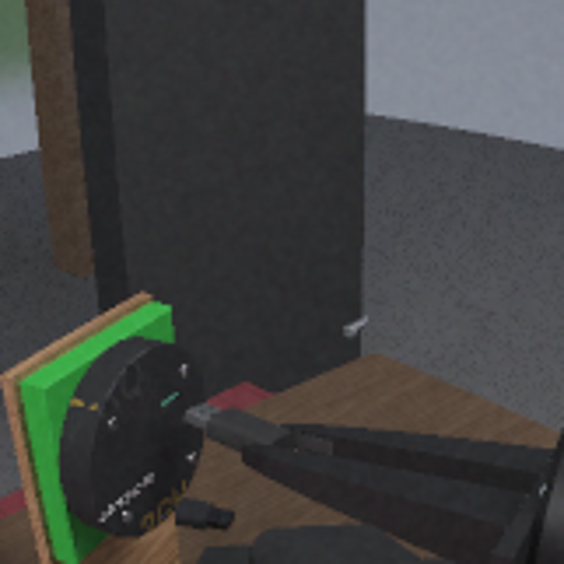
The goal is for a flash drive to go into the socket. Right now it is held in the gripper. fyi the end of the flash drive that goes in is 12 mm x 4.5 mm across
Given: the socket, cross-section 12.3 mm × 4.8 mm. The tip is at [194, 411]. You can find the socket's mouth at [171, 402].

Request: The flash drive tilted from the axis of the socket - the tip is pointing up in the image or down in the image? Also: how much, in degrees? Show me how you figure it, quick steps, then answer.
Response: Tip at [194, 411]
30 mm back along its center line: [259, 438]
If it were straight, that would be at [265, 430]
The difference has a component of 10.0 px down in the image
At about 2.83 px/mm, that's 10.0 / 2.83 = 3.5 mm
Its tail end leans asin(3.5 / 30) = 7° that way, so its tip points up in the image
Answer: Up, 7 degrees
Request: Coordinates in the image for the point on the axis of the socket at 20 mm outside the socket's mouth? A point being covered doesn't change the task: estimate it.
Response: [216, 413]
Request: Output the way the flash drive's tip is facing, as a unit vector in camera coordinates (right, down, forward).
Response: [-0.81, -0.36, 0.47]
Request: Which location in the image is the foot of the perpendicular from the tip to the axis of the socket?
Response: [193, 407]
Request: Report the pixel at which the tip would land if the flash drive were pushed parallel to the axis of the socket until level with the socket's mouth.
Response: [172, 406]
